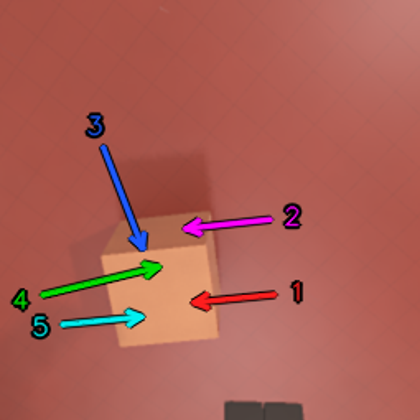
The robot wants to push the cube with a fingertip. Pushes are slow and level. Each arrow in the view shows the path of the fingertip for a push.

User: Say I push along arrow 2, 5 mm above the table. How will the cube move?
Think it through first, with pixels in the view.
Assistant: The push goes from (270, 219) to (186, 228).
In the view, it goes mostly left.
The center of mass is at (167, 275). Projected to the push's height, it's at (170, 261).
The push's line passes above the center of mass.
Pushing left, above the center of mass, turns it counterclockwise.
Answer: It slides, and turns counterclockwise by about 10° (seen from above).
